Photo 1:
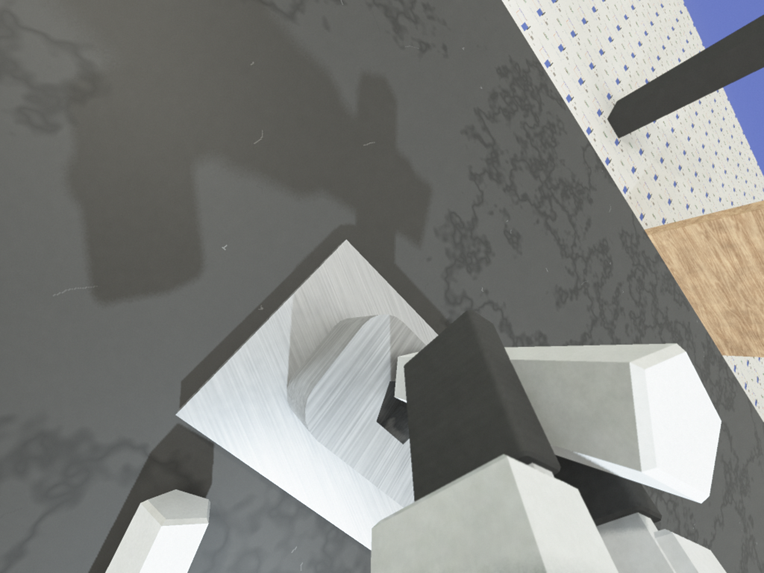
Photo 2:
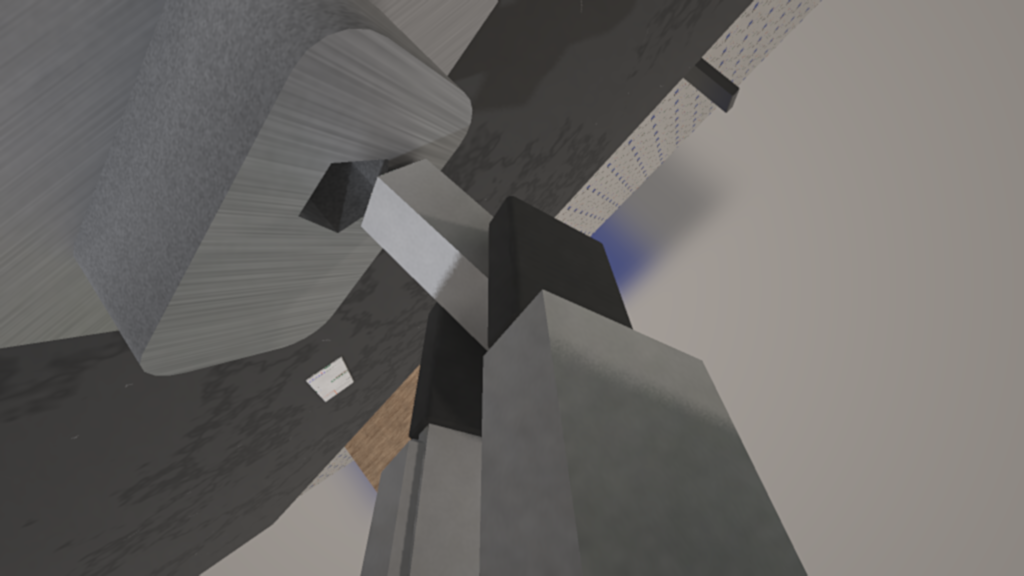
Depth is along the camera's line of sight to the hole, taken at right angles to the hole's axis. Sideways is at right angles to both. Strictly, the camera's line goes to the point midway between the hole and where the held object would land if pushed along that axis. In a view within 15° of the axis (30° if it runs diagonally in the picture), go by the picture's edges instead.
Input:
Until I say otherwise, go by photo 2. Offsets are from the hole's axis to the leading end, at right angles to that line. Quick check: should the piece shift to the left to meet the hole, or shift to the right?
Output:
It should shift to the left.
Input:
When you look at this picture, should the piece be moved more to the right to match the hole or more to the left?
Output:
left
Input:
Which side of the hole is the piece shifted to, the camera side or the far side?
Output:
The far side, 8 mm.
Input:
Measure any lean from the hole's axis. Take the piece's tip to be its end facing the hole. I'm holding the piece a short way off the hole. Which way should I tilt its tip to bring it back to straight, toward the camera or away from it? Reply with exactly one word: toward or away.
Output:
toward
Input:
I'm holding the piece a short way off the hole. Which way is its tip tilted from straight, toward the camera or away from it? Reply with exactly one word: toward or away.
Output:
away
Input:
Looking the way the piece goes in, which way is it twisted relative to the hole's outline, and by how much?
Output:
Counterclockwise, 14°
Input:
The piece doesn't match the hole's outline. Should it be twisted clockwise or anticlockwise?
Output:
clockwise
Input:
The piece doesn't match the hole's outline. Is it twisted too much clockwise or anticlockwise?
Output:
anticlockwise
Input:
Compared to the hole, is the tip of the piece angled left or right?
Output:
Left.
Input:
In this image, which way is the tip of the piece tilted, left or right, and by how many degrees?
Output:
Left, 5 degrees
